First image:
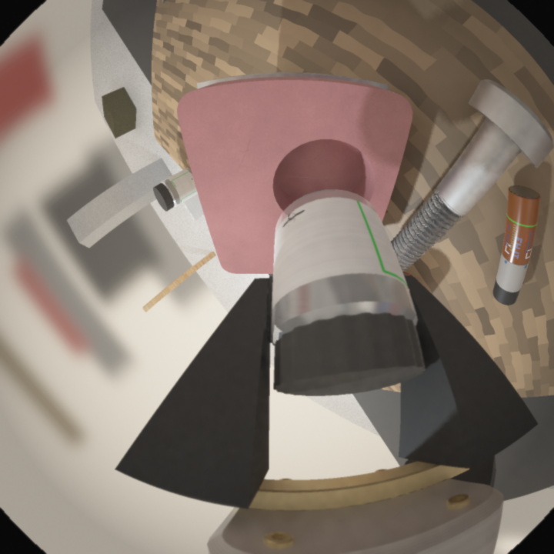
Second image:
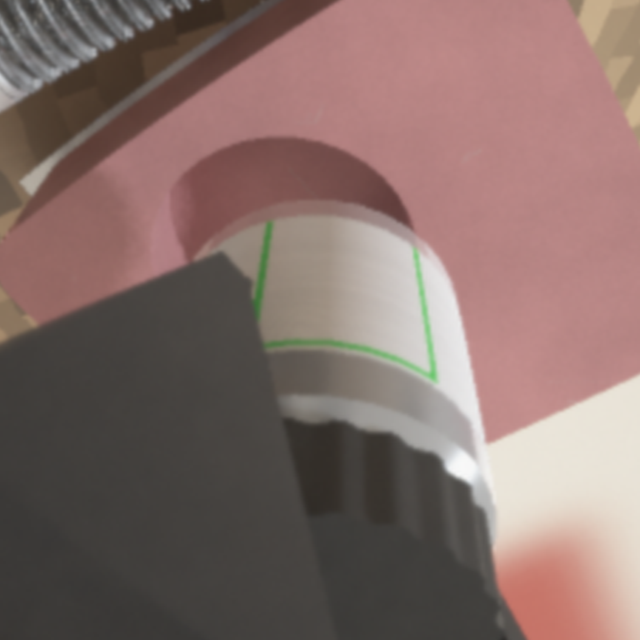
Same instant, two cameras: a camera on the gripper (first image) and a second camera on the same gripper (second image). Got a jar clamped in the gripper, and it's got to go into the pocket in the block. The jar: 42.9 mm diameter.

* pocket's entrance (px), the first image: [325, 187]
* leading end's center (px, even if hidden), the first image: [328, 232]
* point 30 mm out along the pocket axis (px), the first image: [336, 230]
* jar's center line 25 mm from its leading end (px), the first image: [337, 282]
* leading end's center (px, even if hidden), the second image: [317, 318]
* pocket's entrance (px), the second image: [283, 260]
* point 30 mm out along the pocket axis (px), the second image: [272, 360]
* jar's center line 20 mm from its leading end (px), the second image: [313, 401]
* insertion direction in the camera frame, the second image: [0.04, -0.66, 0.75]
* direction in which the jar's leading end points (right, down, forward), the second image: [0.05, -0.66, 0.75]
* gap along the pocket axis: 23 mm
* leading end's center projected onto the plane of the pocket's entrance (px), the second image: [319, 246]
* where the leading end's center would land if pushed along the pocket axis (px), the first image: [321, 200]

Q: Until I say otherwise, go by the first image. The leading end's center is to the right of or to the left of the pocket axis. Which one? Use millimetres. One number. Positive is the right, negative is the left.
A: -3

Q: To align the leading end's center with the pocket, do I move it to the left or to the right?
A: right

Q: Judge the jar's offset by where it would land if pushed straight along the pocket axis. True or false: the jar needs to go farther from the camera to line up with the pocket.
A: False

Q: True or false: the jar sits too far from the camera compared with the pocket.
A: True

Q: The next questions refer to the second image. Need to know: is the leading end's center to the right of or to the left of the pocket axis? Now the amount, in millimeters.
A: 6 mm right

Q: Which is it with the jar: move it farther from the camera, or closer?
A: Move it farther from the camera, 3 mm.
